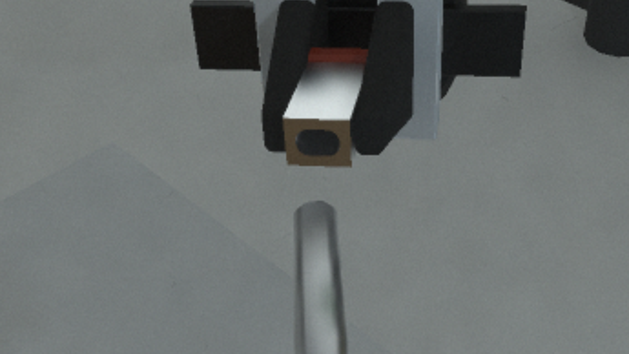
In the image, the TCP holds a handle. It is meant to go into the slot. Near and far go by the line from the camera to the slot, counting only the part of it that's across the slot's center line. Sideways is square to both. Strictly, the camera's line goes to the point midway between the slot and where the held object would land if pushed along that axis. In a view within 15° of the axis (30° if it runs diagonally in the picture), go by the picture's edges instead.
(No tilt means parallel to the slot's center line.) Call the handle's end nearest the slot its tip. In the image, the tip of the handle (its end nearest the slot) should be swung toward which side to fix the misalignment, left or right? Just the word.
right
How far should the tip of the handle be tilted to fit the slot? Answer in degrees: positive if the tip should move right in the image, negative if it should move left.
+10°
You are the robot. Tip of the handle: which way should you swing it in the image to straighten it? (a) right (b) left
a
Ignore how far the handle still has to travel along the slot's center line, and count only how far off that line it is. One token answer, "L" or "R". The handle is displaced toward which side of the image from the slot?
R
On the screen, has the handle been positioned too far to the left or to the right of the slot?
It has been positioned too far to the right.
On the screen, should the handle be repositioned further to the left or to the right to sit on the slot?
It should be repositioned further to the left.
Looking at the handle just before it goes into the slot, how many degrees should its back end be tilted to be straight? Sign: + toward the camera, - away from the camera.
-5°
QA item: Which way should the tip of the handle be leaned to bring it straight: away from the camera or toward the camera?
The tip should be leaned 5° toward the camera.
